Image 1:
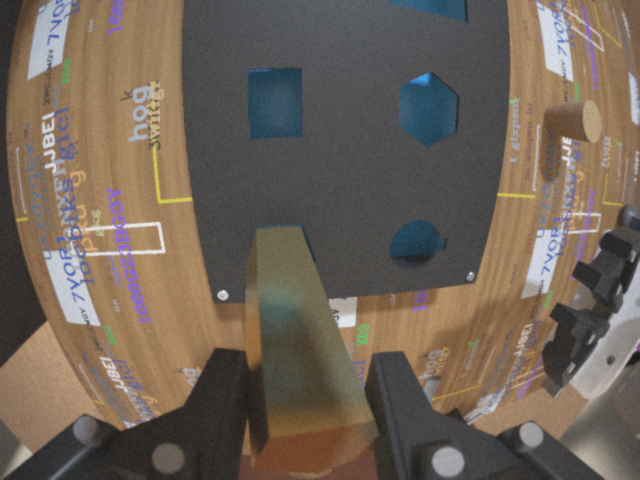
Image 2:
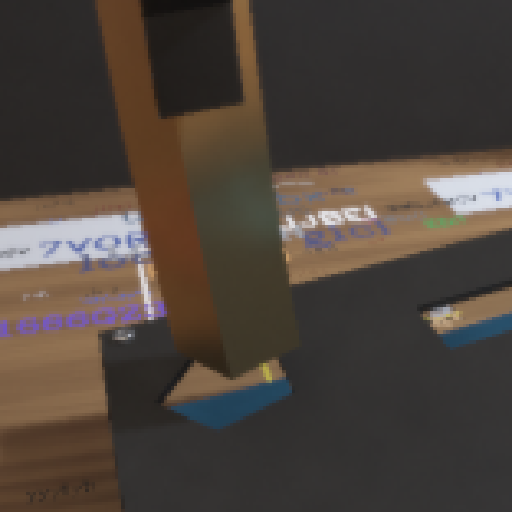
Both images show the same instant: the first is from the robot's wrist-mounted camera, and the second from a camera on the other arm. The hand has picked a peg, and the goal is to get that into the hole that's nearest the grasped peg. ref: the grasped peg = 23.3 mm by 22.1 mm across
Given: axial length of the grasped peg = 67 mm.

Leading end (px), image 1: (279, 254)
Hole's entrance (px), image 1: (281, 253)
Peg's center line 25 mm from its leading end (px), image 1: (287, 299)
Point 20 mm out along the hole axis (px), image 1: (280, 282)
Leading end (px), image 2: (240, 335)
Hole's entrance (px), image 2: (226, 383)
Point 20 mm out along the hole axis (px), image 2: (205, 292)
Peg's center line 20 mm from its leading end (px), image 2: (220, 245)
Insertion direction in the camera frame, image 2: [0.07, 0.92, 0.39]
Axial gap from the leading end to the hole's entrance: 9.3 mm
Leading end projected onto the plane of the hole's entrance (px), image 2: (249, 376)
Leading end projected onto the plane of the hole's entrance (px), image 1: (279, 242)

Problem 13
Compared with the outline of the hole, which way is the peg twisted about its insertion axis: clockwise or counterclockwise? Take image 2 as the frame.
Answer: It's twisted clockwise.

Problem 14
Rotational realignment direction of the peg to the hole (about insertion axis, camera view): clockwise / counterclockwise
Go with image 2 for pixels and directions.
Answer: counterclockwise

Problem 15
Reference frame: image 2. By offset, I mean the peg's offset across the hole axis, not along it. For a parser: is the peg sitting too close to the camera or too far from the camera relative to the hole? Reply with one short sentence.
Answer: It is too far from the camera.

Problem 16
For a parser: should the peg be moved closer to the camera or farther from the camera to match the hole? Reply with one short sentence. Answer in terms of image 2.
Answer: It should be moved closer to the camera.

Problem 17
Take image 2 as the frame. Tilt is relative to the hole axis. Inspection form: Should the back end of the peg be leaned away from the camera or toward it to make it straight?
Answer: The back end should be leaned 6° away from the camera.

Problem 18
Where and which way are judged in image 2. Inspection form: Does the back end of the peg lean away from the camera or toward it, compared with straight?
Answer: The back end leans 6° toward the camera.

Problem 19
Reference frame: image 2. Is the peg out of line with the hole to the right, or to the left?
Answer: right

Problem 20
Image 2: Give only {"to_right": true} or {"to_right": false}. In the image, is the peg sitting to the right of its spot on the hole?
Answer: {"to_right": true}
